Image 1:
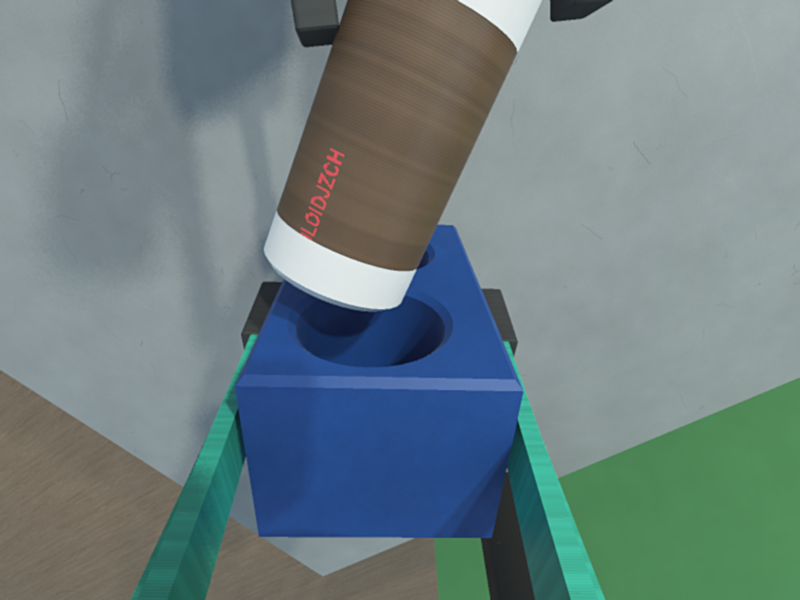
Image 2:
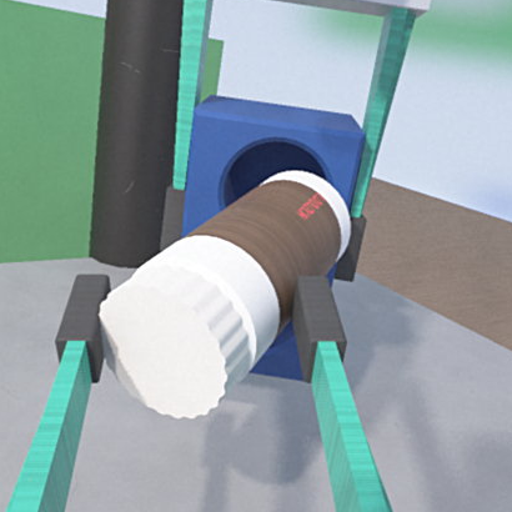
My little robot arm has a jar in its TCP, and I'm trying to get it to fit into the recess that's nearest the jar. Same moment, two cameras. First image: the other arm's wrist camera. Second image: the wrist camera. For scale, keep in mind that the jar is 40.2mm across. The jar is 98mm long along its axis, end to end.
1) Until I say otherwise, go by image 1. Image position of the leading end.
(333, 277)
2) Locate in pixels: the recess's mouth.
(371, 318)
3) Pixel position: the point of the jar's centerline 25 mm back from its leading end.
(367, 193)
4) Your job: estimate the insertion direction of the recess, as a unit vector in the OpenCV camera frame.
[-0.04, 0.88, 0.47]
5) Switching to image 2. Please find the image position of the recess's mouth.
(275, 196)
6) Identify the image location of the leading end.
(300, 221)
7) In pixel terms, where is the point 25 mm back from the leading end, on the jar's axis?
(274, 245)
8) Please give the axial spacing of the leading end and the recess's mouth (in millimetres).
9.5
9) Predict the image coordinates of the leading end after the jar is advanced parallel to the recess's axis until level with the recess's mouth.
(300, 214)
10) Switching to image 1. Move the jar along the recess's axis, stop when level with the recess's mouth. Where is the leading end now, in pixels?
(334, 306)
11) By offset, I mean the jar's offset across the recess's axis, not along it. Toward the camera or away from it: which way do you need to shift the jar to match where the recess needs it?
Toward
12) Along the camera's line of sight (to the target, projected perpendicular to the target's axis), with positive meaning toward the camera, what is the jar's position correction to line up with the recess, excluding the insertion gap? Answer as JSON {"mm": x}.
{"mm": 6.5}
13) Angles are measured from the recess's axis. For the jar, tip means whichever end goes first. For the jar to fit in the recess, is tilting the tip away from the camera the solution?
Yes
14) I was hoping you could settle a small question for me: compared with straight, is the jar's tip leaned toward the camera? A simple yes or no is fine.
Yes
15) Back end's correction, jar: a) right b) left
b
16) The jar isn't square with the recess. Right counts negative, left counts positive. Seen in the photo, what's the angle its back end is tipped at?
-21.6°
